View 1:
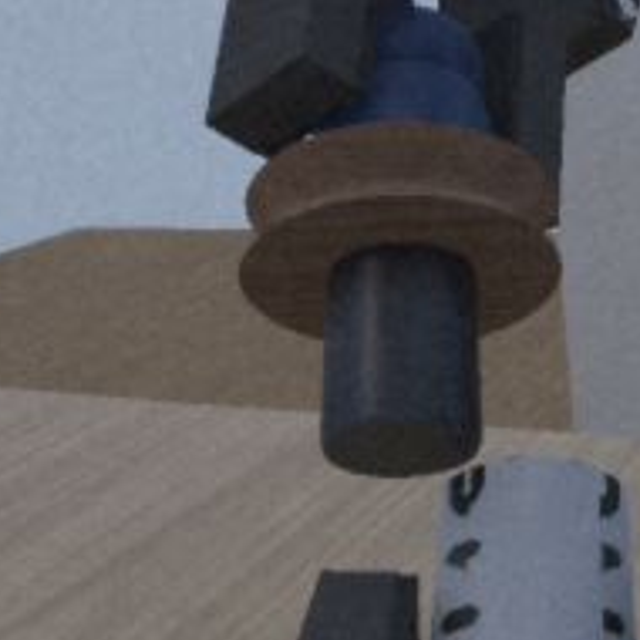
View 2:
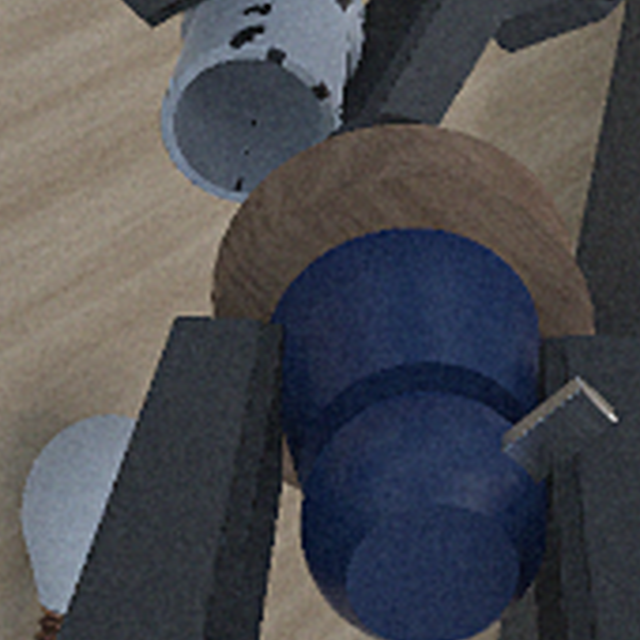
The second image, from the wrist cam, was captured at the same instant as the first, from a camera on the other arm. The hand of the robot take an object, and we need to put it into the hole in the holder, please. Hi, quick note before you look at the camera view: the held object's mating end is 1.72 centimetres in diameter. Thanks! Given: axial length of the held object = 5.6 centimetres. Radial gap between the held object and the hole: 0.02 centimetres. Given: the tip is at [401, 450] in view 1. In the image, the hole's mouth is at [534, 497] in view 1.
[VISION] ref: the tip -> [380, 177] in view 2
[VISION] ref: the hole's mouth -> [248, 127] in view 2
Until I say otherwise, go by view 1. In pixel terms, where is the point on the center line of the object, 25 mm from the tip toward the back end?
[402, 241]

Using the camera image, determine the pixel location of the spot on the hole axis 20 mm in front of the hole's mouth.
[536, 335]

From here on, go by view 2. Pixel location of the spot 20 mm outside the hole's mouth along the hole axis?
[223, 230]

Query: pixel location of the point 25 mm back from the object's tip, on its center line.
[399, 318]

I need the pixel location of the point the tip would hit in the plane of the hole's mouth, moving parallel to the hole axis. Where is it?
[381, 170]

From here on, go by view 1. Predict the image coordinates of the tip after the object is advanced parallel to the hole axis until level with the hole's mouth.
[400, 463]

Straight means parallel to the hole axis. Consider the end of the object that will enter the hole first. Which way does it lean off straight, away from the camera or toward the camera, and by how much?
Away from the camera, 5°

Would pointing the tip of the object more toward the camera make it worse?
No

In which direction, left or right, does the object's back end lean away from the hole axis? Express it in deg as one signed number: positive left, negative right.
+4

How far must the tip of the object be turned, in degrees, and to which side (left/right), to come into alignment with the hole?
4 degrees, left

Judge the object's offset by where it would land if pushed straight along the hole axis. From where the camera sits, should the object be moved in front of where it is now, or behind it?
behind

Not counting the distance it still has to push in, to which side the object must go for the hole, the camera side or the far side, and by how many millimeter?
To the far side, 7.2 mm.

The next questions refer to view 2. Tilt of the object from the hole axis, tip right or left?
left

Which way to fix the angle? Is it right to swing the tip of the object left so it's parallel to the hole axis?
no
